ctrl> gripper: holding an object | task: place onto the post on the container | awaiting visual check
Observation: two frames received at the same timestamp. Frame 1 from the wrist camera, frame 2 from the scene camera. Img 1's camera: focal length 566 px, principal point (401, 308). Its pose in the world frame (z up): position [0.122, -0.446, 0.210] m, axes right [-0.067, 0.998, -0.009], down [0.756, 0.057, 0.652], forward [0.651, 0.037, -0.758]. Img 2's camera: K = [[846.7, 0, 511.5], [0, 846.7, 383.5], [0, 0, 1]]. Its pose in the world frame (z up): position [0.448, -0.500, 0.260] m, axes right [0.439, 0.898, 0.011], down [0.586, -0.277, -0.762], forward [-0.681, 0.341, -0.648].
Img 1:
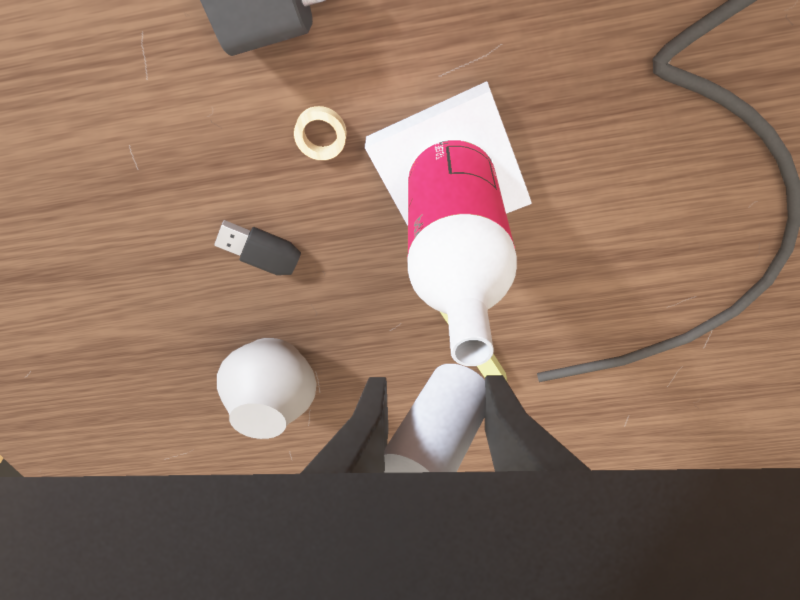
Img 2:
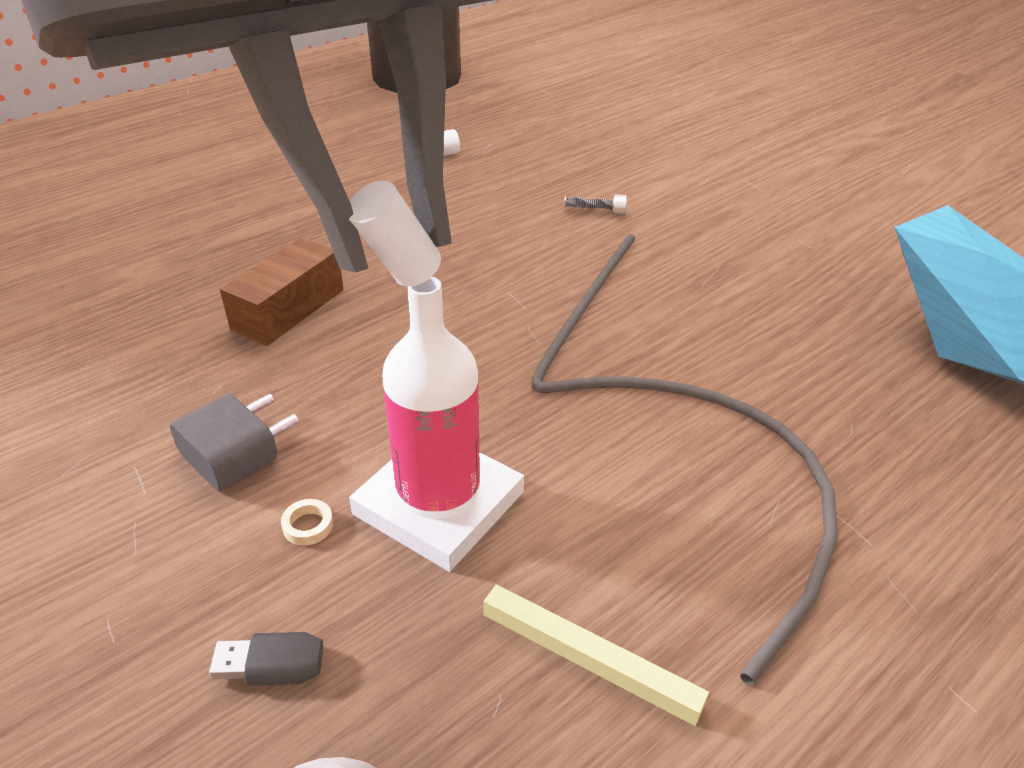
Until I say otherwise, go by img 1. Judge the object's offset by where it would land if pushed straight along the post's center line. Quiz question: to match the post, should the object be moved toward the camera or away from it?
Toward it
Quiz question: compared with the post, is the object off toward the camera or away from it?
Away from it
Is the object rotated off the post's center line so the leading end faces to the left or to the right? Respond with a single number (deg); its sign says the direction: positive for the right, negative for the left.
26.7
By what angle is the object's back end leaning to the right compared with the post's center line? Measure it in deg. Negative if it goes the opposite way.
-26.7
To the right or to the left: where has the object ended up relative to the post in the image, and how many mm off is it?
To the left, 4 mm
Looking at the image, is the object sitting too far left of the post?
Yes
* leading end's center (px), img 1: (462, 387)
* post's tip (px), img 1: (472, 352)
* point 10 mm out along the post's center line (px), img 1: (475, 380)
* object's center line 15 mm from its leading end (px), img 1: (437, 430)
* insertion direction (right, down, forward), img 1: [0.01, -0.65, 0.76]
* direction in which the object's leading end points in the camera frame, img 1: [0.46, -0.58, 0.67]
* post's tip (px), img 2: (424, 284)
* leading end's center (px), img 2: (418, 266)
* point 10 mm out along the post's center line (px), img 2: (422, 258)
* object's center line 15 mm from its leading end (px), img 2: (395, 235)
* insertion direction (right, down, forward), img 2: [-0.01, 0.76, 0.65]
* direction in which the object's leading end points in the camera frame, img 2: [0.38, 0.53, 0.76]
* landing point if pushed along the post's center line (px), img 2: (420, 292)
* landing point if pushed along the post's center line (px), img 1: (459, 360)
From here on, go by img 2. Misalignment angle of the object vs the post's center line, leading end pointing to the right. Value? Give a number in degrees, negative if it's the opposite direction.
24.5
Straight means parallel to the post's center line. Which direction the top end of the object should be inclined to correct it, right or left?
It should be inclined to the right.
